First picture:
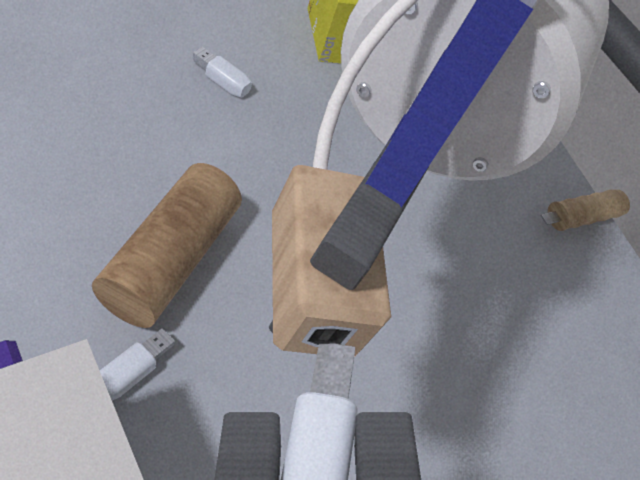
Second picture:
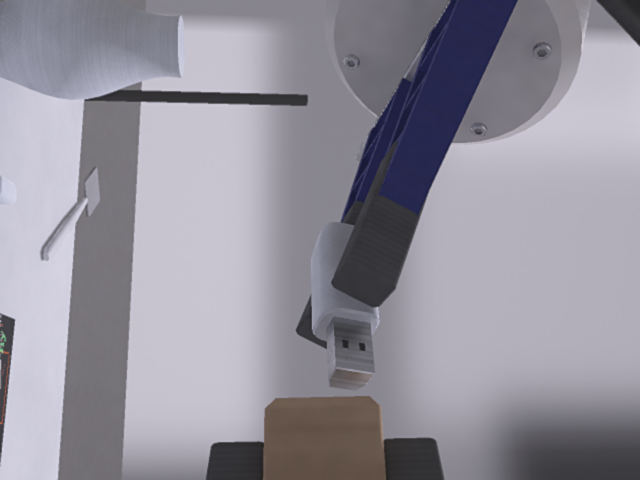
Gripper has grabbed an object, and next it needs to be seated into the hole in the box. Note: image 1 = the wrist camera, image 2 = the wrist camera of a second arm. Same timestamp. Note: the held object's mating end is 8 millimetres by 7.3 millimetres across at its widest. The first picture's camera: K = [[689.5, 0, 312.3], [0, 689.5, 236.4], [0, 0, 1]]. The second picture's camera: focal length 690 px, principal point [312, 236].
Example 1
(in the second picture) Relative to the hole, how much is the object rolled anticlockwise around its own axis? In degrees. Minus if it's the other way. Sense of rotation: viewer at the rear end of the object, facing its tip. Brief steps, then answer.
Across its tip, its midline runs from [329, 377] to [368, 383]
Matched to the hole, that would run from [328, 381] to [369, 379]
So it's rolled about 19° anticlockwise
=> 19
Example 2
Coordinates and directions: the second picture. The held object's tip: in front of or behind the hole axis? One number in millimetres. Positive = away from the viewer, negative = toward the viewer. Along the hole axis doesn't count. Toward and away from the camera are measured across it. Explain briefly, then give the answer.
The second picture: tip at [348, 380], hole at [325, 410]
The first picture: tip at [336, 353], hole at [328, 337]
Let g be the gap along the axis, d the offset away from the second picture's camera, and s the offset to the right in the second picture
s ≈ 4.6 mm
In the second picture it looks 5.6 mm out along the axis: 0.97 g - 0.26 d = 5.6
In the first picture it looks 1.6 mm across the axis (right is positive): -0.92 d + 0.39 s = 1.6
Solving: g = 5.8 mm, d = 0.2 mm
=> 0.2
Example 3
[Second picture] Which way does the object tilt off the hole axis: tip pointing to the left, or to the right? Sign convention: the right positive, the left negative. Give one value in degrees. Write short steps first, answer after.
Tip at [348, 380]
30 mm back along its center line: [341, 261]
If it were straight, that would be at [342, 244]
The difference has a component of 1.5 px to the left
At about 4.58 px/mm, that's 1.5 / 4.58 = 0.3 mm
Its rear end leans asin(0.3 / 30) = 1° that way, so its tip points to the right
=> 1
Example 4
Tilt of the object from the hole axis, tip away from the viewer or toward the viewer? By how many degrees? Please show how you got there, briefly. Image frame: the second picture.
Tip at [348, 380]
30 mm back along its center line: [341, 261]
If it were straight, that would be at [342, 244]
The difference has a component of 14.0 px away from the viewer
At about 2.12 px/mm, that's 14.0 / 2.12 = 6.6 mm
Its rear end leans asin(6.6 / 30) = 13° that way, so its tip points toward the viewer
=> toward, 13°
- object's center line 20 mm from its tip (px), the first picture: [320, 447]
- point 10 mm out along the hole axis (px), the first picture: [330, 381]
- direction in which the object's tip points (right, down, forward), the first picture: [0.17, -0.78, 0.61]
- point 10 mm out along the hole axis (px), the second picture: [324, 359]
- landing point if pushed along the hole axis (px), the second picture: [350, 410]
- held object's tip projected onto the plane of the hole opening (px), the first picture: [335, 327]
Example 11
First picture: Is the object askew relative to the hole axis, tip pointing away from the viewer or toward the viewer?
away
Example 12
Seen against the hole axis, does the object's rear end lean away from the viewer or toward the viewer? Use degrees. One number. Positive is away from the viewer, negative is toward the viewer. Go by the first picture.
-4
